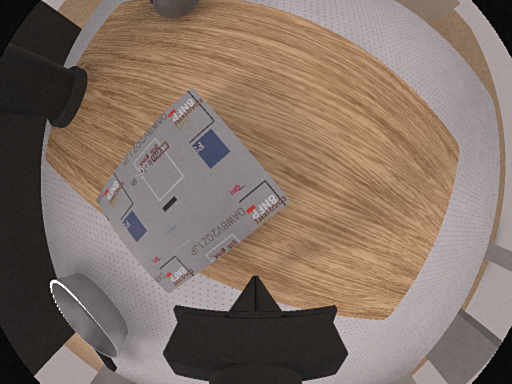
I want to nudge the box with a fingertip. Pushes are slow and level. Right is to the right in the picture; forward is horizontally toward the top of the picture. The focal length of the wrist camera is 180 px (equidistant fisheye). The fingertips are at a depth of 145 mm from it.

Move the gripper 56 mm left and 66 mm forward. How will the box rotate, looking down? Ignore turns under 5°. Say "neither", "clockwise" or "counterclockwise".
neither

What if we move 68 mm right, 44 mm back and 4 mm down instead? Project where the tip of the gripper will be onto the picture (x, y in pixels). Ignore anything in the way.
(319, 306)
